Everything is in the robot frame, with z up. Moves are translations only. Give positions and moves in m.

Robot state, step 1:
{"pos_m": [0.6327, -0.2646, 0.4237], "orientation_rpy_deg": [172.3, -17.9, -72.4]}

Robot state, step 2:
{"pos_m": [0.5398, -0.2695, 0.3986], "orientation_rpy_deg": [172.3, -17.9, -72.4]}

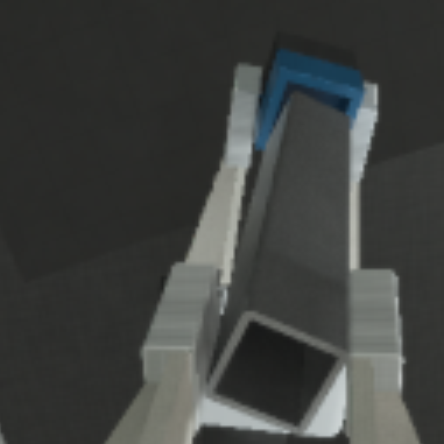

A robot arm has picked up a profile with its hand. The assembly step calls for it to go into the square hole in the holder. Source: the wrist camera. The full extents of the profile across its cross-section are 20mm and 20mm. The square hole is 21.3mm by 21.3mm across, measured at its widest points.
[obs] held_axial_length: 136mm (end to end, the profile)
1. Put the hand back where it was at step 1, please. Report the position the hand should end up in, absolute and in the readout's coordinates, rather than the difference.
[0.6327, -0.2646, 0.4237]
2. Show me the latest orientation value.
[172.3, -17.9, -72.4]
